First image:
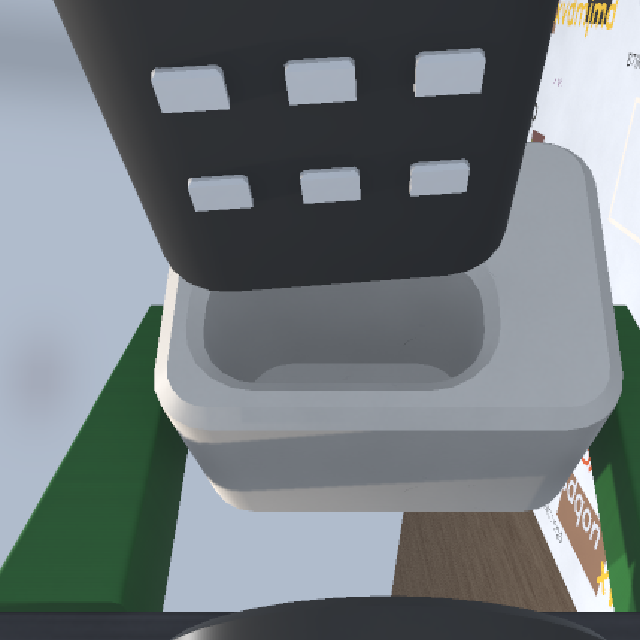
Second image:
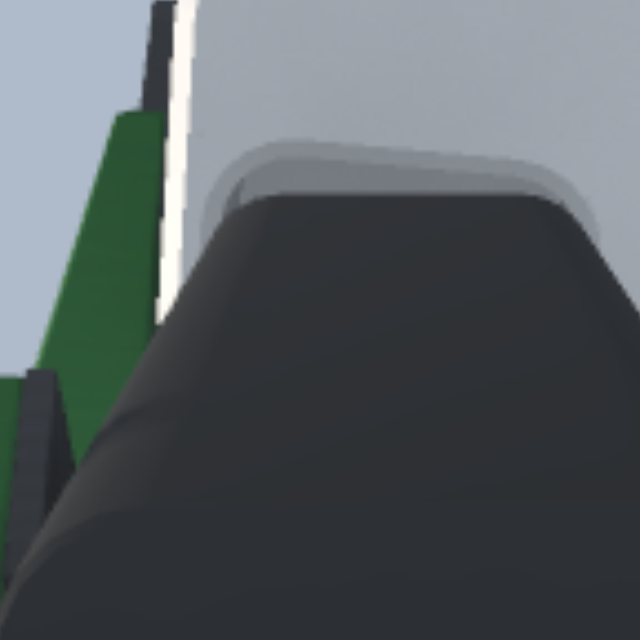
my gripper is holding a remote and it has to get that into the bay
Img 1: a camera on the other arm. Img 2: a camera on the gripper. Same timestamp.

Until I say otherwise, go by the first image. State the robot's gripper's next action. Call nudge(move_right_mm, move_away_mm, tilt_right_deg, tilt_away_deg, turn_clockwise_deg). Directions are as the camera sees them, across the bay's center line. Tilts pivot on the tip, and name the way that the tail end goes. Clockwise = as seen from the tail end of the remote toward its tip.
nudge(0.0, 0.0, 0, 0, 5)
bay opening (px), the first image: (343, 311)
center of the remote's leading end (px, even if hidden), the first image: (334, 212)
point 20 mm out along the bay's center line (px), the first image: (335, 224)
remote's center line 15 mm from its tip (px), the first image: (325, 116)
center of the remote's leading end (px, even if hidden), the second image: (400, 292)
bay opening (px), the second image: (399, 262)
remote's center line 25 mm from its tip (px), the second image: (401, 333)
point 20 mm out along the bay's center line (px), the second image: (399, 289)
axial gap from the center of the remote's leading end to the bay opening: 22.2 mm
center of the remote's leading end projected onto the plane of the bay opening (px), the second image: (400, 263)
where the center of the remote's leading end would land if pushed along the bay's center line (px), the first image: (344, 311)
